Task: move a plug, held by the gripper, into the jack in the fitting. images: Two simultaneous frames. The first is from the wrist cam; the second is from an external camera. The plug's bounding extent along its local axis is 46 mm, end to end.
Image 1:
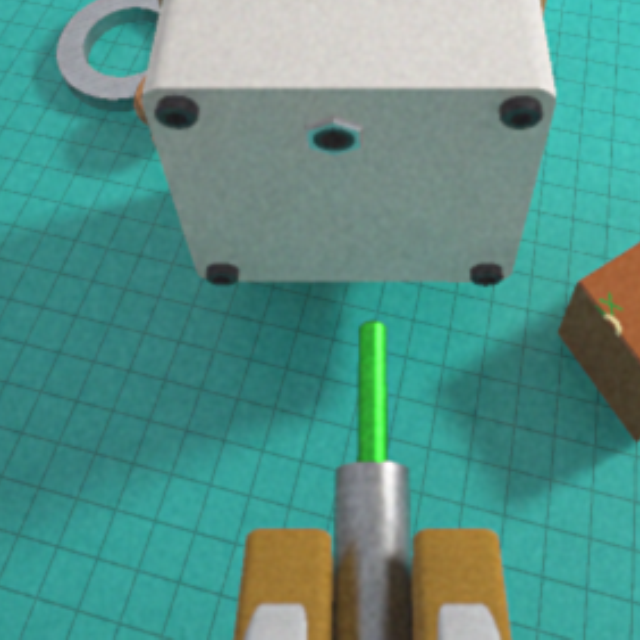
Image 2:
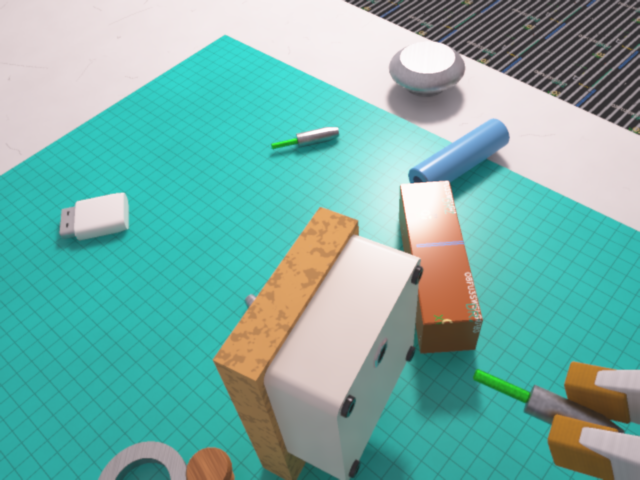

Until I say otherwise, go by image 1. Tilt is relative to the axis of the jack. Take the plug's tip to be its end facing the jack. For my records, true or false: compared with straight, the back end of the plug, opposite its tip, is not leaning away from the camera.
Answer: False

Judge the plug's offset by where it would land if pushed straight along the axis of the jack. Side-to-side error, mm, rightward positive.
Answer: 6 mm

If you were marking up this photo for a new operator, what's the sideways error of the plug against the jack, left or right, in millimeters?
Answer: Right, 6 mm

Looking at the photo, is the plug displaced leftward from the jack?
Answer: No
